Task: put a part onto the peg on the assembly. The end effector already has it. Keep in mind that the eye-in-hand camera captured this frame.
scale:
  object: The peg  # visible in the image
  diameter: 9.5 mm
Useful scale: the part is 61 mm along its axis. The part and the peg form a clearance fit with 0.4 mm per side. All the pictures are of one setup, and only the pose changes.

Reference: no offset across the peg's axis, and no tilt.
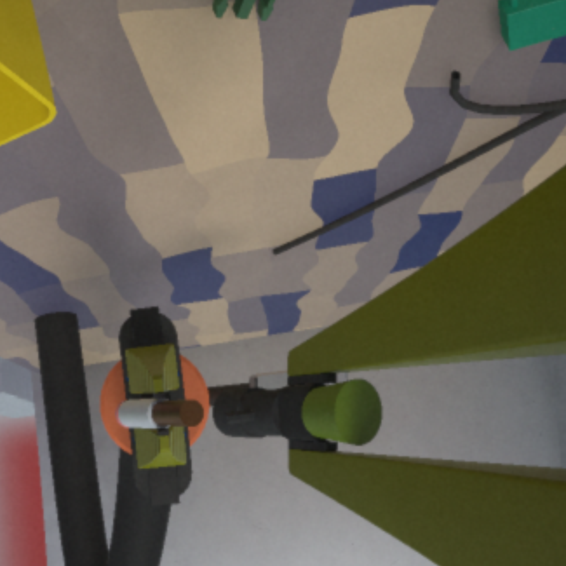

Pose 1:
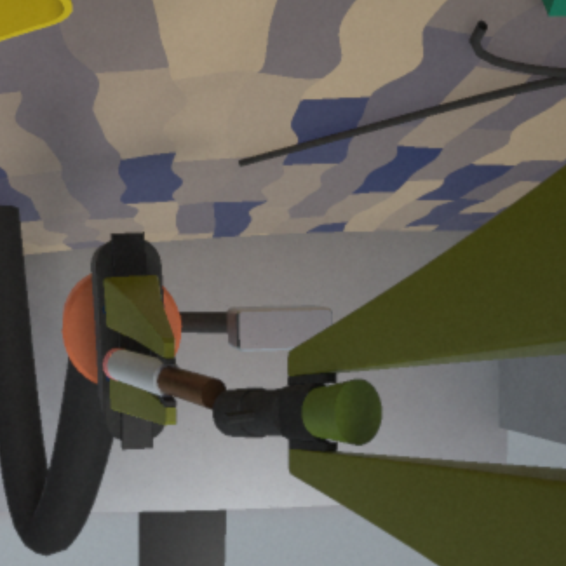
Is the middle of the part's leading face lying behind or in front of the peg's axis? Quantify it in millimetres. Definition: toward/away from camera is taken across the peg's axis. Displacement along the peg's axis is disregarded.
Behind, 6.8 mm

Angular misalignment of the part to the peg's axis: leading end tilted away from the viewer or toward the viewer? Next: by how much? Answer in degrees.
Away, 11°

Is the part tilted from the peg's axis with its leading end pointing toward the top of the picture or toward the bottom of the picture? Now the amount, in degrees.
Down, 9°
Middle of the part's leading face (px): (232, 412)
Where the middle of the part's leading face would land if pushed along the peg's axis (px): (227, 411)

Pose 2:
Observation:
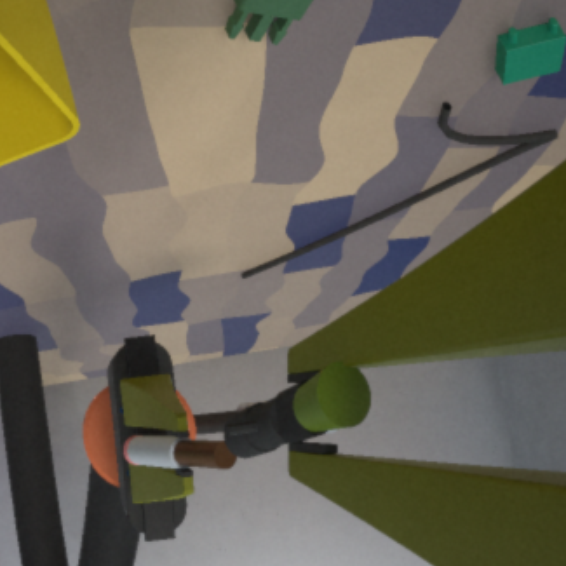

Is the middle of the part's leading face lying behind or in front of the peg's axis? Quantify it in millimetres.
In front, 4.3 mm

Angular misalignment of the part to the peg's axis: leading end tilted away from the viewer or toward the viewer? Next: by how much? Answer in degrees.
Away, 14°

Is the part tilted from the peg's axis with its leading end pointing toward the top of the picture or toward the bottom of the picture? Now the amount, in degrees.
Down, 8°
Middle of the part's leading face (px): (244, 435)
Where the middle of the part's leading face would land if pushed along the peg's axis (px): (215, 435)

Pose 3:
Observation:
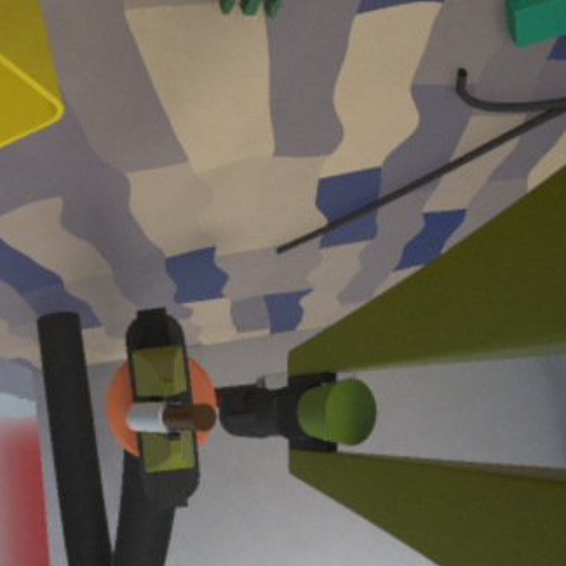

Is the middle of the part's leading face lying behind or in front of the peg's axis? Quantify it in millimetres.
0.0 mm

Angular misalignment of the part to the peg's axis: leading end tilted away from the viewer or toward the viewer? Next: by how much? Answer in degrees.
Away, 4°

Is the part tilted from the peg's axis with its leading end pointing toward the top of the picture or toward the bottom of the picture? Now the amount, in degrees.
0°
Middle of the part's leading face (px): (238, 413)
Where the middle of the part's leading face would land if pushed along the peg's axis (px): (204, 413)

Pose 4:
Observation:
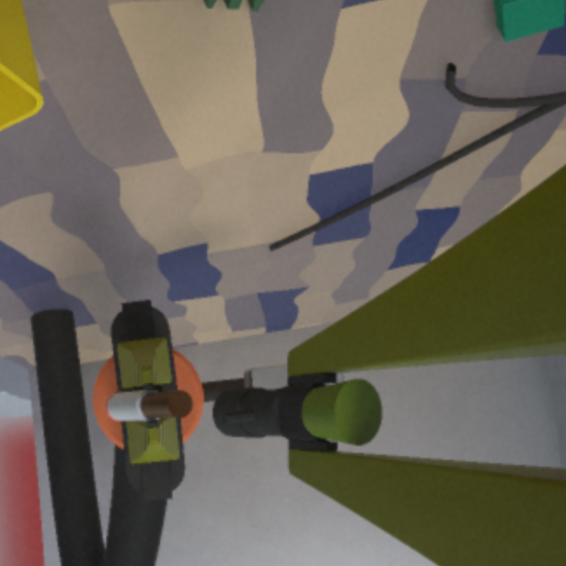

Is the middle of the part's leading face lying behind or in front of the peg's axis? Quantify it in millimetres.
Behind, 5.2 mm

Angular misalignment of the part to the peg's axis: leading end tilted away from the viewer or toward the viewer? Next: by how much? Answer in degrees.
0°

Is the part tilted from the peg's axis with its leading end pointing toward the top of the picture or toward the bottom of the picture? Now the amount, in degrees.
0°
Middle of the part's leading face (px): (232, 412)
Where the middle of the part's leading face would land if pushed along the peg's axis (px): (194, 413)

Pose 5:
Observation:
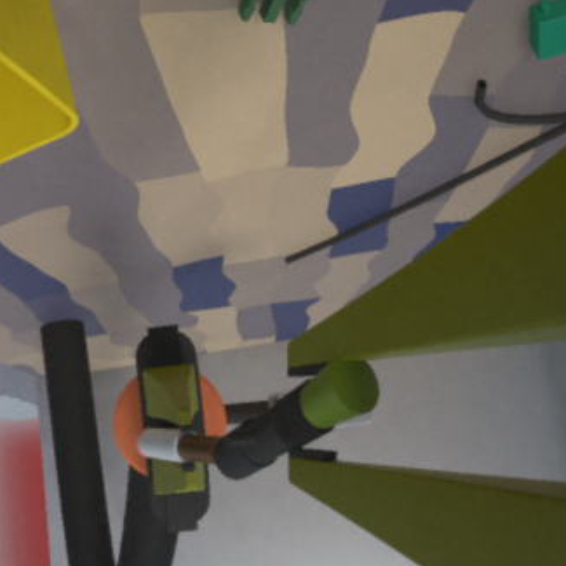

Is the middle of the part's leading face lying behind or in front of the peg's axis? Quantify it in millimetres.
In front, 3.9 mm

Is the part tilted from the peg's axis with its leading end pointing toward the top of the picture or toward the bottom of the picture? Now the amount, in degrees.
Down, 19°
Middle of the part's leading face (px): (234, 457)
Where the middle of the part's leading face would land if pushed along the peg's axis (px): (212, 454)
